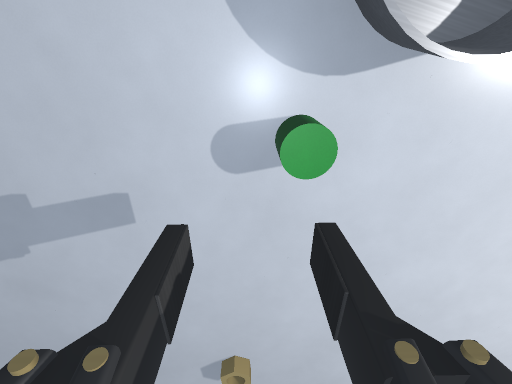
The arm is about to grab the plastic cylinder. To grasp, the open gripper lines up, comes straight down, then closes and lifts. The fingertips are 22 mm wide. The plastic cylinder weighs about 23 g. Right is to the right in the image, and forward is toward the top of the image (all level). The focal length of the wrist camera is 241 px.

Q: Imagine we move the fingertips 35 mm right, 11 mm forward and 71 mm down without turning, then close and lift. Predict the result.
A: It's held firmly, and lifts cleanly.

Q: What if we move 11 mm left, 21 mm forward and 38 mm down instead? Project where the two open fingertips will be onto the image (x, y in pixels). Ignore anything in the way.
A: [180, 169] and [279, 168]

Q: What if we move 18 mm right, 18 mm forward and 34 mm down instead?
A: [235, 176] and [334, 175]

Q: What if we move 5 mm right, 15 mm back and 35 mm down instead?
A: [215, 227] and [304, 226]

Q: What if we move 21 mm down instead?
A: [200, 219] and [302, 218]
